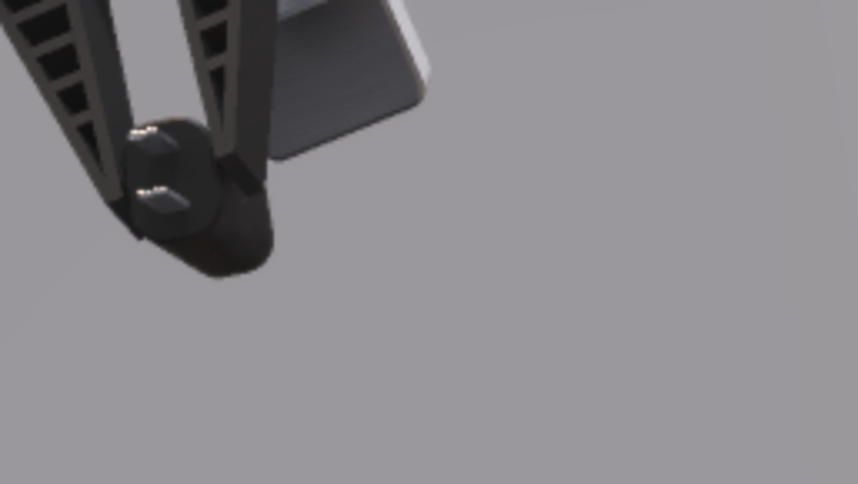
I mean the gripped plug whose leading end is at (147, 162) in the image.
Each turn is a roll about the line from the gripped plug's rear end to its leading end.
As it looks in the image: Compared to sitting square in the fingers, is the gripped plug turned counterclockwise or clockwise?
Clockwise
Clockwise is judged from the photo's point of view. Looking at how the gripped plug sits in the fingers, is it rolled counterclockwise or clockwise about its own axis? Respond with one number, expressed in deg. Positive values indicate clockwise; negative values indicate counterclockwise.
9
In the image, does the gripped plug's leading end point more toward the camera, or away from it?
Toward
